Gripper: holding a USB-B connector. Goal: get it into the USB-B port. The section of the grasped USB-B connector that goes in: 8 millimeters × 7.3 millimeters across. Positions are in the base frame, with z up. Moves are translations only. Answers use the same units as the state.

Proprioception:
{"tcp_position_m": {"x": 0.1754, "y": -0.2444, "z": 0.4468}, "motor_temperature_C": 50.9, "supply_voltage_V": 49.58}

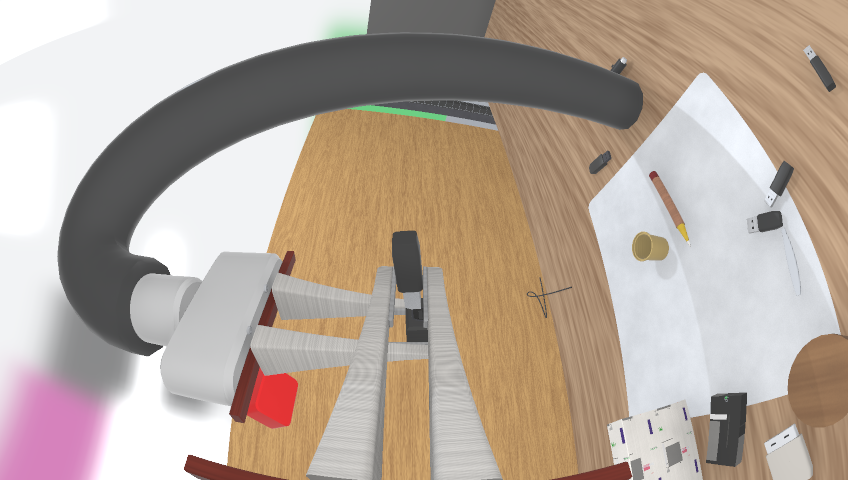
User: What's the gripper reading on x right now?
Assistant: 0.1754 m
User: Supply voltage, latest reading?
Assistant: 49.58 V
